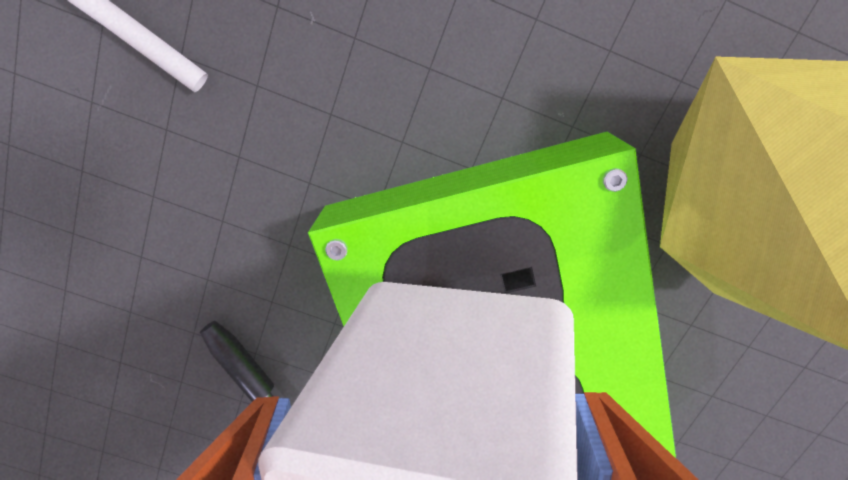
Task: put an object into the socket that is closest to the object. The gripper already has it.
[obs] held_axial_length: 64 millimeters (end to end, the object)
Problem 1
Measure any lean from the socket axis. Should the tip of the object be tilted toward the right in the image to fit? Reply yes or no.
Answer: no
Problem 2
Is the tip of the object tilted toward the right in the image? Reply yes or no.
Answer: yes
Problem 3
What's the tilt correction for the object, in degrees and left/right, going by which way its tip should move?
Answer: 13° left
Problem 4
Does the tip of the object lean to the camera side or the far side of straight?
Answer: It leans to the camera side, by 2°.
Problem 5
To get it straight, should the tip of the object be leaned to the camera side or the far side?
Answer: Lean it 2° to the far side.
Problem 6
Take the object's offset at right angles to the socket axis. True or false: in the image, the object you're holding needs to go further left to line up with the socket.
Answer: True
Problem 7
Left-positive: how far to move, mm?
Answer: 0.7 mm
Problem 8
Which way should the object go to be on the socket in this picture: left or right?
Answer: left
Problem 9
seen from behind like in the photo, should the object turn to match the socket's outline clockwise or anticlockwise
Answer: anticlockwise
